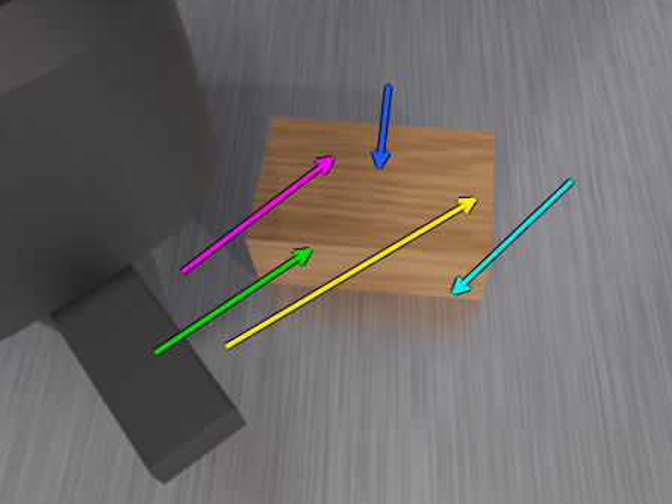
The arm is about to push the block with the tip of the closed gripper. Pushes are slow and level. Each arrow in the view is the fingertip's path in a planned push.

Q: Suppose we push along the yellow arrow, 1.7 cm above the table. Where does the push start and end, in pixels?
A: From (227, 346) to (473, 200)

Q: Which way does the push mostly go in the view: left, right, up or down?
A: right

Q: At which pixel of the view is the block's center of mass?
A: (375, 207)

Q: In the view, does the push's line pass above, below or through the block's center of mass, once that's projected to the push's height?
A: Below it

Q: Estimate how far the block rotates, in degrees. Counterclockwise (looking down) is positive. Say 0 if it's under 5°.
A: 30
